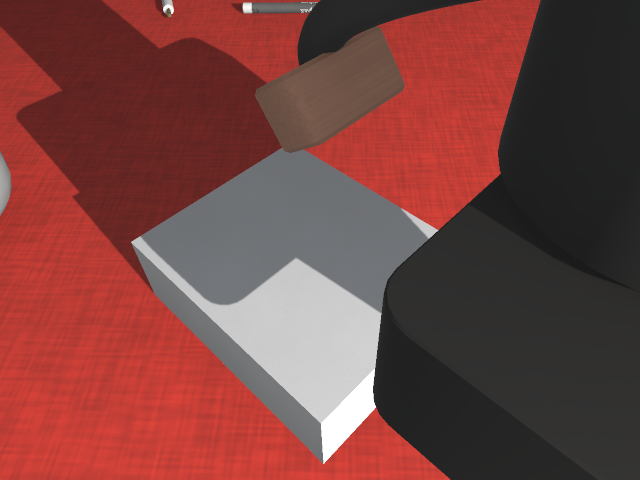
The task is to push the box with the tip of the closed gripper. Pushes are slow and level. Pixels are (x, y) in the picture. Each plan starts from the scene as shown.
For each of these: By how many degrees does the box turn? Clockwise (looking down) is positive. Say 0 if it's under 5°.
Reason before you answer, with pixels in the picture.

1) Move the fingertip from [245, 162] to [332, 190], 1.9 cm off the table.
Center of mass: [304, 277]
Looking along the push, its line passes 6.2 cm left of the center of mass.
Pushing on the left turns it clockwise.
Answer: 17

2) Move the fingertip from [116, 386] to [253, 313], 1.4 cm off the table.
Center of mass: [304, 277]
The line of the push goes through the center of mass.
That leaves almost no lever to turn it.
Answer: 0

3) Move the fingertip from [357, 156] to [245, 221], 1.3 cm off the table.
Center of mass: [304, 277]
Looking along the push, its line passes 5.6 cm right of the center of mass.
Pushing on the right turns it counterclockwise.
Answer: -30

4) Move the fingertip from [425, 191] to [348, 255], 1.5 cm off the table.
Center of mass: [304, 277]
Looking along the push, its line passes 0.3 cm left of the center of mass.
That leaves almost no lever to turn it.
Answer: 0

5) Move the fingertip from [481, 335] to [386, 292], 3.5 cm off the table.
Center of mass: [304, 277]
Looking along the push, its line passes 0.2 cm right of the center of mass.
That leaves almost no lever to turn it.
Answer: 0
